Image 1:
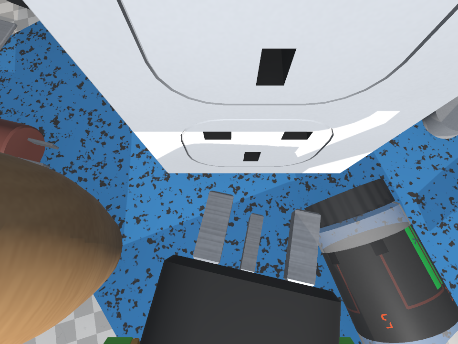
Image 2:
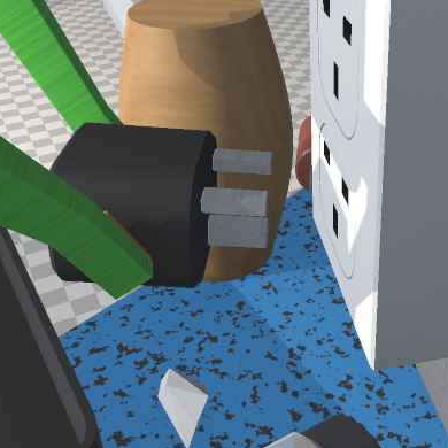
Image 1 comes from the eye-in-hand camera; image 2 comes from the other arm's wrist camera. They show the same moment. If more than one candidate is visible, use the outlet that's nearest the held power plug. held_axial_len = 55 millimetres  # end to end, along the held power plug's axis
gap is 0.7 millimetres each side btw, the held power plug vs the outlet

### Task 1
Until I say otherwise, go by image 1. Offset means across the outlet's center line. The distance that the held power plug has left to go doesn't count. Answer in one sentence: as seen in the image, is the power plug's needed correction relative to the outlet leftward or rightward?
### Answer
Its needed correction is leftward.
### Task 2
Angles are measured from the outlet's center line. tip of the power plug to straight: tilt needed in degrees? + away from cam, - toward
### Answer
-6°
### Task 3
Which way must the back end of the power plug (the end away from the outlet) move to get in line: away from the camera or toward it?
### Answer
Away from the camera
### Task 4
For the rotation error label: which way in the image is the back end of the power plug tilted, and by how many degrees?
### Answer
Left, 12°
